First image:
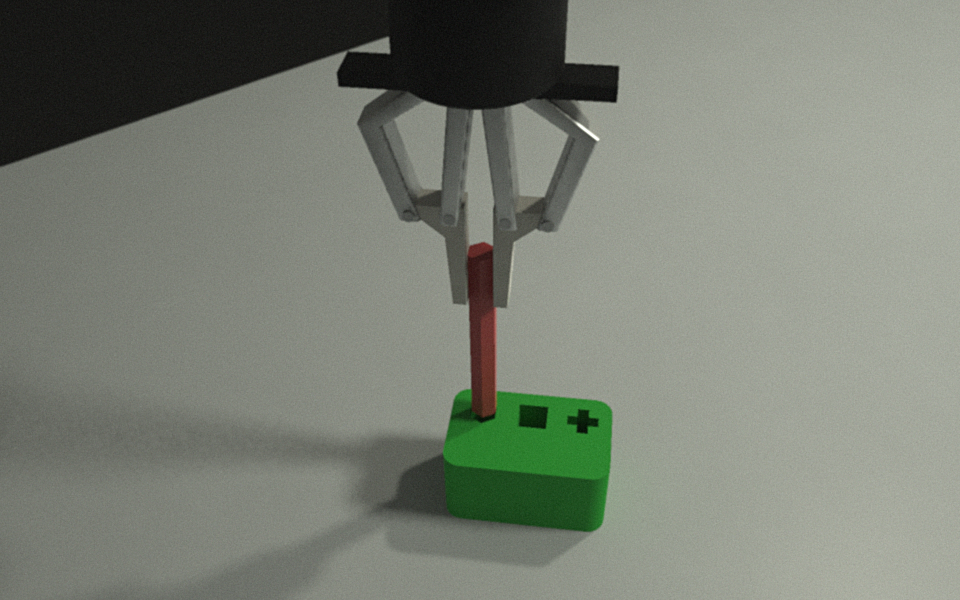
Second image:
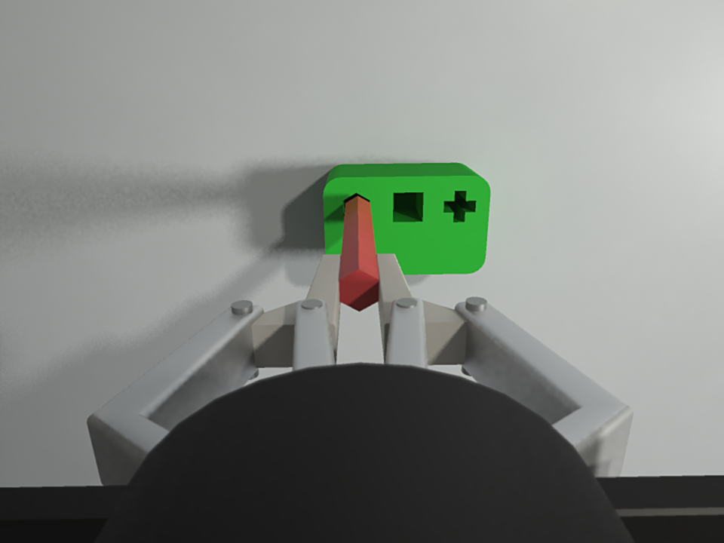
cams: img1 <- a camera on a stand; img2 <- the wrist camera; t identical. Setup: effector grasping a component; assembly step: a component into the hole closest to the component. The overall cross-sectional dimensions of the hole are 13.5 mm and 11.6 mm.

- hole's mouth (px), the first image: (483, 411)
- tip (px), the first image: (484, 407)
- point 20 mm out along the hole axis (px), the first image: (482, 381)
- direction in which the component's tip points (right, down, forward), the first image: [0.01, 0.74, 0.67]
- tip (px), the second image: (357, 209)
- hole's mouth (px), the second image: (356, 208)
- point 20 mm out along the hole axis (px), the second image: (356, 219)
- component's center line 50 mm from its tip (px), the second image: (358, 244)
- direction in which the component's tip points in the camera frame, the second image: [-0.01, -0.35, 0.94]
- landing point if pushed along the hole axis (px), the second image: (357, 208)
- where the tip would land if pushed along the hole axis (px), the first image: (484, 412)
